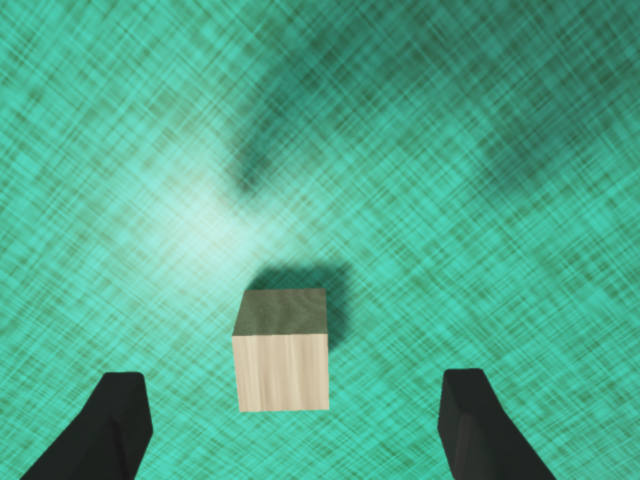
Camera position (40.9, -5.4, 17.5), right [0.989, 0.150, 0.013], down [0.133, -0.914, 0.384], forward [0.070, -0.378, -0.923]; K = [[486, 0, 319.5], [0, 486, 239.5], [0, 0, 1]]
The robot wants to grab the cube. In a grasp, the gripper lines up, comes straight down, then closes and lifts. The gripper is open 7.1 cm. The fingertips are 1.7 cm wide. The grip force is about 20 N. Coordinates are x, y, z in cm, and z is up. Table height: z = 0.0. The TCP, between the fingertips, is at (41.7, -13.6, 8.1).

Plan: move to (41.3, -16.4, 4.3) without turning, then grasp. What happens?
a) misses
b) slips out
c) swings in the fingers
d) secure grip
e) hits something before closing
a
